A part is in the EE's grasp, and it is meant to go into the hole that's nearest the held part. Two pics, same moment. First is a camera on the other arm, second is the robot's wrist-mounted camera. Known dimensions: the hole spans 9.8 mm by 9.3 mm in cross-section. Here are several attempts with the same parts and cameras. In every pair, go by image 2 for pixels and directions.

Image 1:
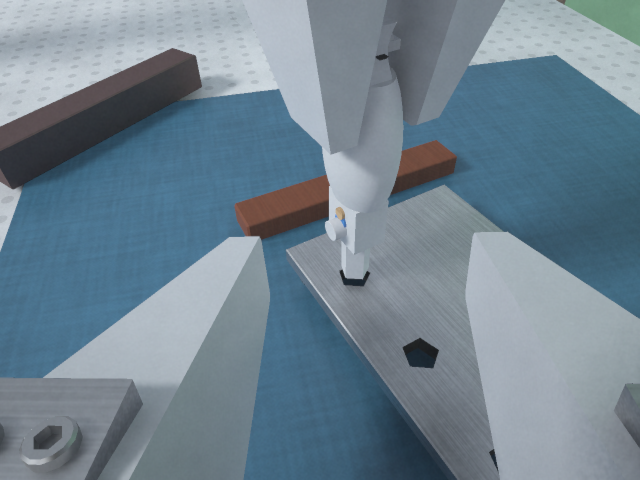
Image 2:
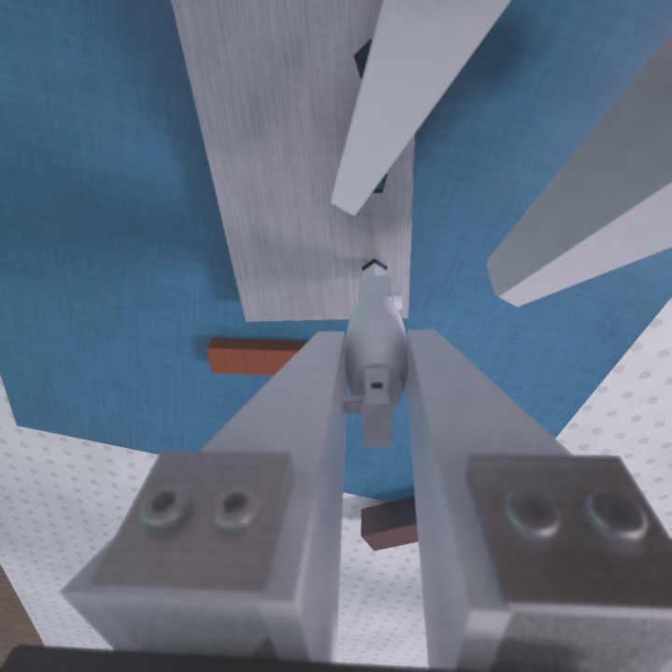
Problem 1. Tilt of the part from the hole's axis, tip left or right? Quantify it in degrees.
0 degrees
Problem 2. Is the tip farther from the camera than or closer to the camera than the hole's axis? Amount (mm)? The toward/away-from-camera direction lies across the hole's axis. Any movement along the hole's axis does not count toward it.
0.0 mm
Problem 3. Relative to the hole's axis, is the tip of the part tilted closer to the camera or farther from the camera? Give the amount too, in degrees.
0 degrees
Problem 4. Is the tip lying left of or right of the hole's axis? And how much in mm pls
0.0 mm
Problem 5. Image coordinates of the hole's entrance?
[374, 271]
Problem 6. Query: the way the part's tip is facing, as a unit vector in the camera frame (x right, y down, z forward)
[0.07, -0.56, 0.82]
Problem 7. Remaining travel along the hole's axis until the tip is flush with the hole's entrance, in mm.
2.4 mm

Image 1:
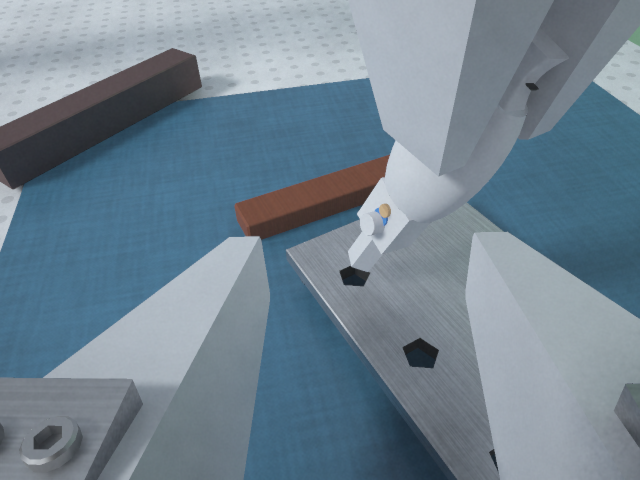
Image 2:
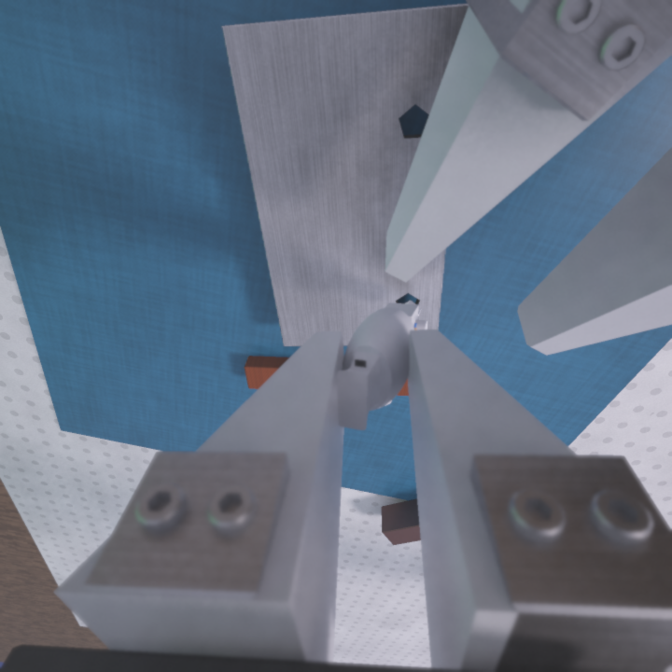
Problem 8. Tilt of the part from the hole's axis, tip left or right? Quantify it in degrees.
11 degrees right
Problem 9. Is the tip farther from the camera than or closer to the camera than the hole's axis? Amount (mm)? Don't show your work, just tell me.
2.8 mm closer
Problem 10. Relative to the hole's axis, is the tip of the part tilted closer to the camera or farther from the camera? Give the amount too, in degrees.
21 degrees farther
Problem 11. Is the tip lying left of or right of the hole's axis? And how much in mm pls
0.6 mm right
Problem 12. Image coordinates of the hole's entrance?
[407, 303]
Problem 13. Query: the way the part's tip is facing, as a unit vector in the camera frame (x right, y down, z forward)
[0.32, -0.30, 0.90]
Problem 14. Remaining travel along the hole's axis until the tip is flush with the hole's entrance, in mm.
9.7 mm

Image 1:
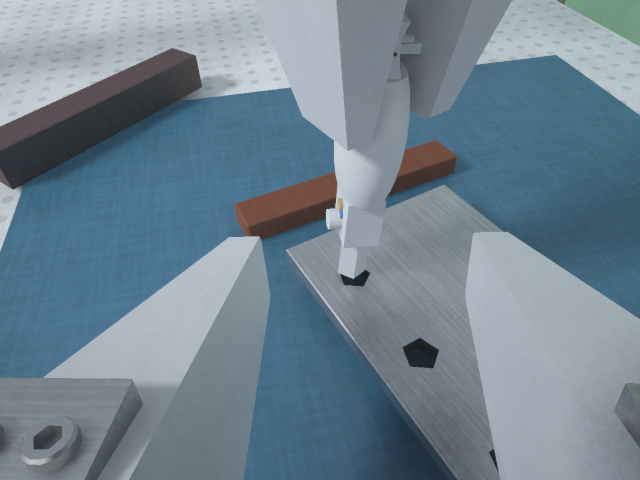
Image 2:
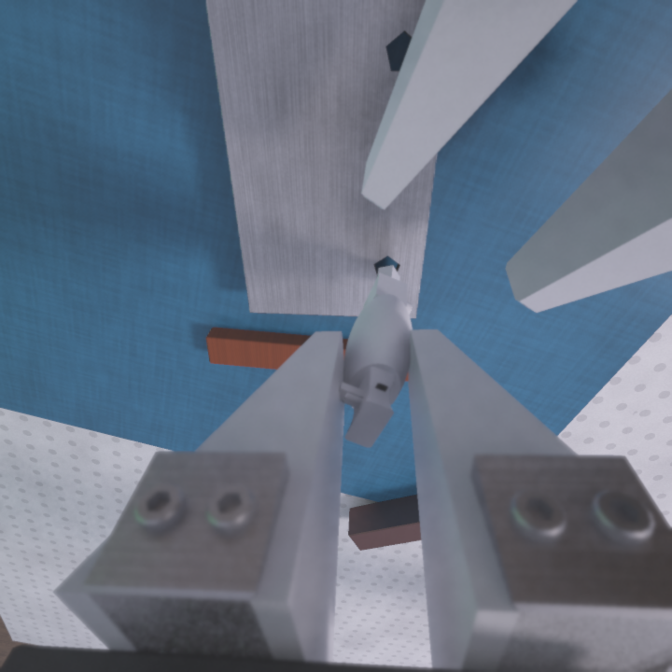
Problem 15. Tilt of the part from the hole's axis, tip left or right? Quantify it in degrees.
5 degrees right
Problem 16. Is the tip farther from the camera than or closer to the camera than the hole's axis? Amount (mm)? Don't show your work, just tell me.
1.8 mm farther
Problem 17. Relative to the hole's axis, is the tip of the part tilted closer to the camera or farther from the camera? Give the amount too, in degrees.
1 degree farther
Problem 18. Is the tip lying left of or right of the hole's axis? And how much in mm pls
0.2 mm right
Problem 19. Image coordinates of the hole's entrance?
[386, 268]
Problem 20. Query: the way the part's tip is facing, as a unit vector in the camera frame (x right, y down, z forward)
[0.16, -0.55, 0.82]
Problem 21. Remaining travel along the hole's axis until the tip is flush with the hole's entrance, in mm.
1.6 mm

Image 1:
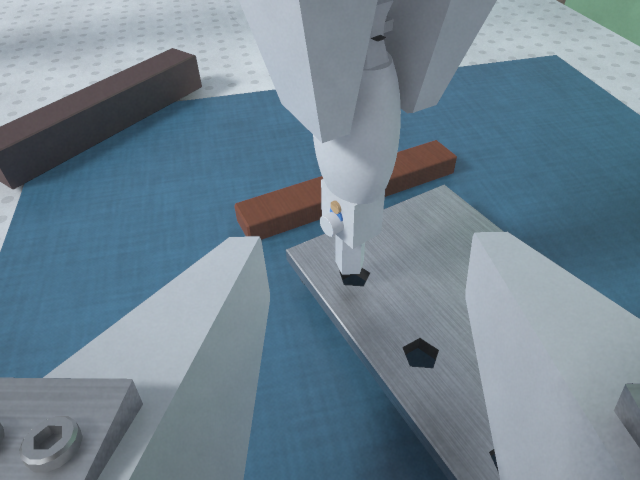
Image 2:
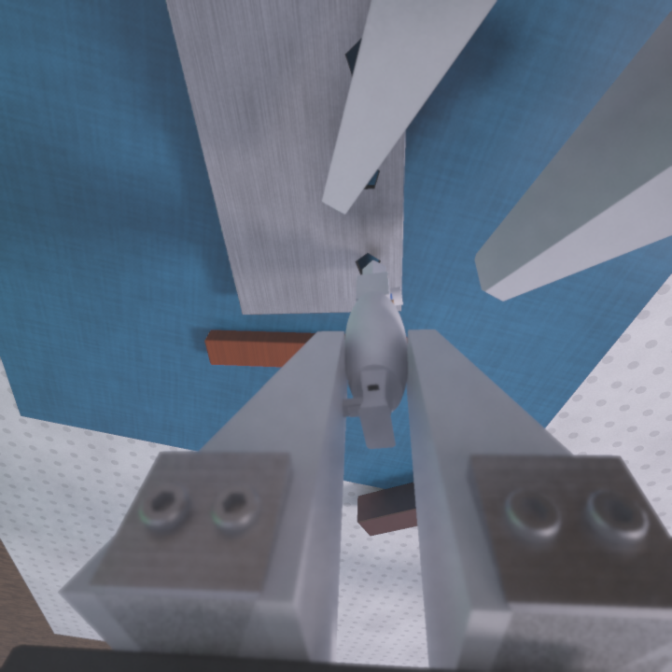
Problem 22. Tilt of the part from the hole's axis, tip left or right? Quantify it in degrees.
0 degrees
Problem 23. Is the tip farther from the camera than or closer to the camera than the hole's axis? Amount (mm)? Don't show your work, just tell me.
1.1 mm closer
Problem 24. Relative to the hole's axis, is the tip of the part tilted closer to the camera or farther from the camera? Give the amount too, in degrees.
0 degrees
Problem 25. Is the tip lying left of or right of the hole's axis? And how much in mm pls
2.5 mm right
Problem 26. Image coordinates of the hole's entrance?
[367, 265]
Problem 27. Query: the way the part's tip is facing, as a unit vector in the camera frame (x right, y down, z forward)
[0.06, -0.58, 0.81]
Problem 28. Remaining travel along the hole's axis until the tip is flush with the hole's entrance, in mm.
6.8 mm
